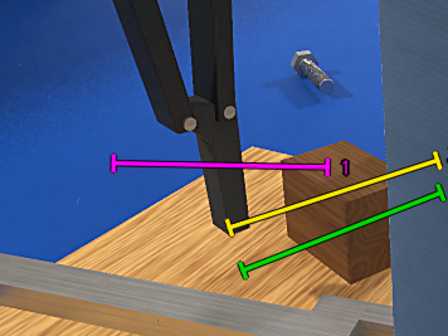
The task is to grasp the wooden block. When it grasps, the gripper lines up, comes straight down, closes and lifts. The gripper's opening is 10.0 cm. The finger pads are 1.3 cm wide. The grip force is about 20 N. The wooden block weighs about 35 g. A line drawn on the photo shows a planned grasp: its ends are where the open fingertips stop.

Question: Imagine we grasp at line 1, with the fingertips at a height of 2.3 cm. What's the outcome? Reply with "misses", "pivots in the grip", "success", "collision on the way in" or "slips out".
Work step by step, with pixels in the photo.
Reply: Open fingertips: (113, 163) and (327, 167)
Way in: a finger hits the wooden block at (344, 145).
Answer: collision on the way in
